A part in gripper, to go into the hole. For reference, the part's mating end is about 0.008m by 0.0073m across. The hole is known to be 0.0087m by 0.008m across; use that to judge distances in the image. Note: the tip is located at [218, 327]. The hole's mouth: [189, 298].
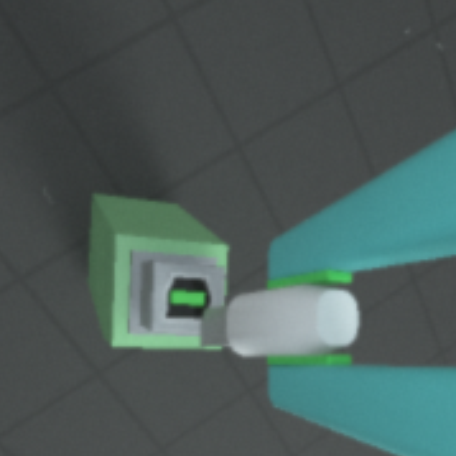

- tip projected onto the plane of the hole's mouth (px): [213, 326]
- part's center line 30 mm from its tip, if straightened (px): [277, 347]

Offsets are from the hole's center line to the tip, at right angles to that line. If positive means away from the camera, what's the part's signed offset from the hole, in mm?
+6.2 mm

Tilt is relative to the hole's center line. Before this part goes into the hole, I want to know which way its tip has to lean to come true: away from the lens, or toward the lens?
Away from the lens

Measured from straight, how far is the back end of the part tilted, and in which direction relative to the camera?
9°, away from the camera

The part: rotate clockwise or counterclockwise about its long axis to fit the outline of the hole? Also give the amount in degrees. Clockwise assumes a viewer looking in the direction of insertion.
0°

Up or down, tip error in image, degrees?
Down 10°

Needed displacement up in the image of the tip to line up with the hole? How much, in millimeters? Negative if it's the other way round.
4.0
